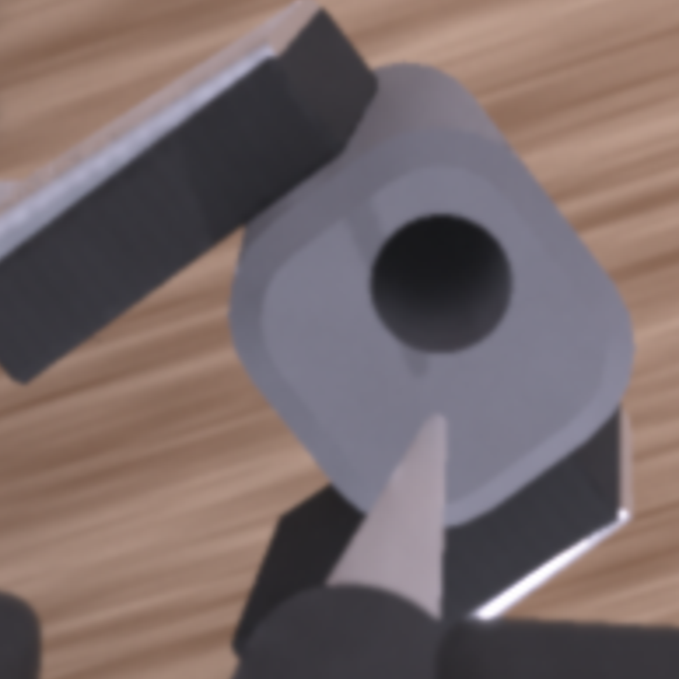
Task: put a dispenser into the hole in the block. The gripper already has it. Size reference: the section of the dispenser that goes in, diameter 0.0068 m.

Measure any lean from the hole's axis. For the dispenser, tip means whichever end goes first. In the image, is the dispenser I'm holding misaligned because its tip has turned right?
Yes

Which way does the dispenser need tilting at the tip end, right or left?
Left

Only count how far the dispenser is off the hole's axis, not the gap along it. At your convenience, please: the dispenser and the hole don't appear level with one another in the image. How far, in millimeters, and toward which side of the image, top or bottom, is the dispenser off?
Toward the bottom, 8.8 mm

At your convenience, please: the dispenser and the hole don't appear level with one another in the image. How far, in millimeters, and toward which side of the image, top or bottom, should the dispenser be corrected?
Toward the top, 8.8 mm
